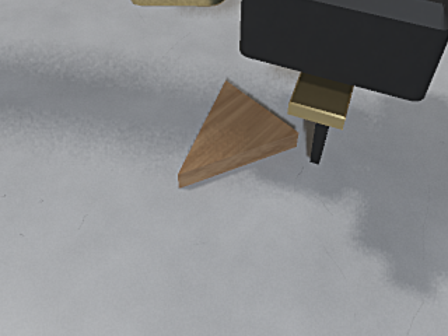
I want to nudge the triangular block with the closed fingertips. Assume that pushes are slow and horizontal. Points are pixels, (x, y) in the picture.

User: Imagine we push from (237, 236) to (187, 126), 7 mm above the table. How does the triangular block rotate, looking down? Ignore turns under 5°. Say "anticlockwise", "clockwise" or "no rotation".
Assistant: clockwise
